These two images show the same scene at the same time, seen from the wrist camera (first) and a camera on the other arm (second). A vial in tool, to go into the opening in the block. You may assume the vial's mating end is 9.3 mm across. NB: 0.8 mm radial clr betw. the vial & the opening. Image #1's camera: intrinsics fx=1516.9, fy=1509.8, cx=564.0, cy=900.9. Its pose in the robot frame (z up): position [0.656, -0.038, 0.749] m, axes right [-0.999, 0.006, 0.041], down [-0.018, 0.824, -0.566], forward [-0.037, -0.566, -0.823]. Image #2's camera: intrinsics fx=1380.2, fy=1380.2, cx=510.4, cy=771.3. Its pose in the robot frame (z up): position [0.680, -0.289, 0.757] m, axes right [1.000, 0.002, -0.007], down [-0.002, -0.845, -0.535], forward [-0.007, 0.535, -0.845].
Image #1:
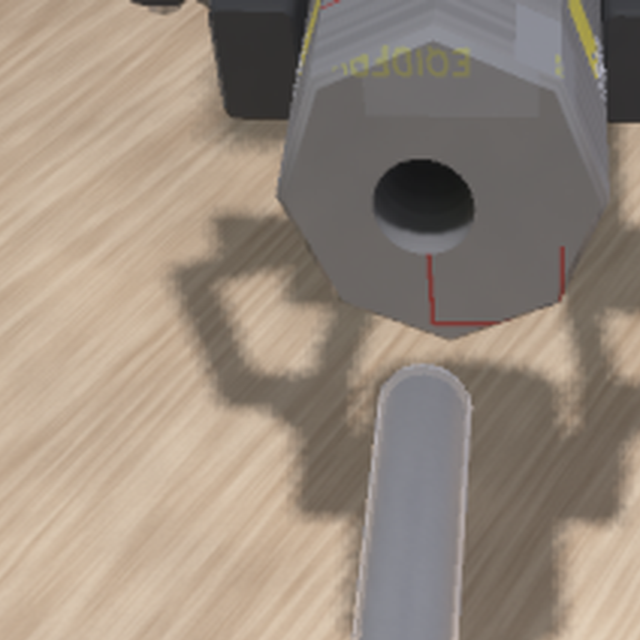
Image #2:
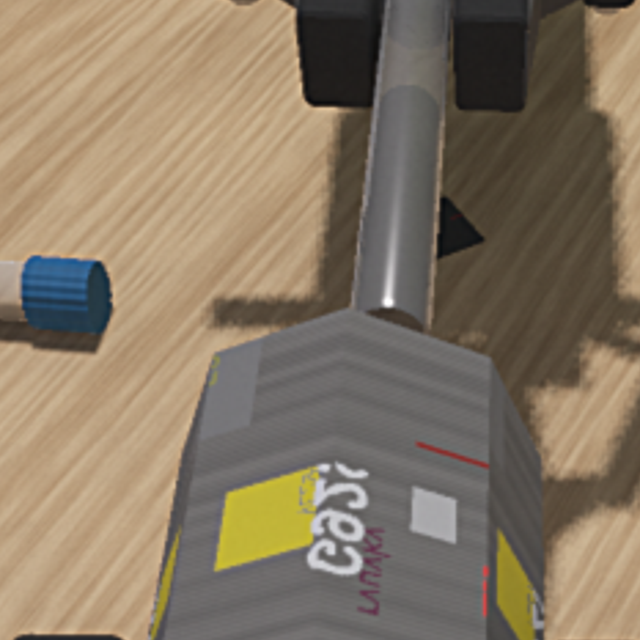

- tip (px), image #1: [425, 399]
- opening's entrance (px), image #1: [423, 207]
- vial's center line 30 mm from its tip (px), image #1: [407, 616]
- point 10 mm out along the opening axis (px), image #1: [419, 263]
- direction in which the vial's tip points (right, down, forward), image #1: [0.00, -0.83, 0.56]
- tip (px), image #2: [389, 338]
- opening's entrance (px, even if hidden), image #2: [383, 454]
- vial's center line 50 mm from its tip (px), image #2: [411, 83]
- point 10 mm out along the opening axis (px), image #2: [388, 384]
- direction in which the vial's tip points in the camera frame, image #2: [-0.01, 0.84, -0.54]
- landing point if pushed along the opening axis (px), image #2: [377, 495]
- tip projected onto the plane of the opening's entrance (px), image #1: [435, 257]
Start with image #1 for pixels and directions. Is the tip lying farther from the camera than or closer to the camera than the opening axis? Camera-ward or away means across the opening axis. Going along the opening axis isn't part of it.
farther
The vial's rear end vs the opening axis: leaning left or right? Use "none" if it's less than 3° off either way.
none
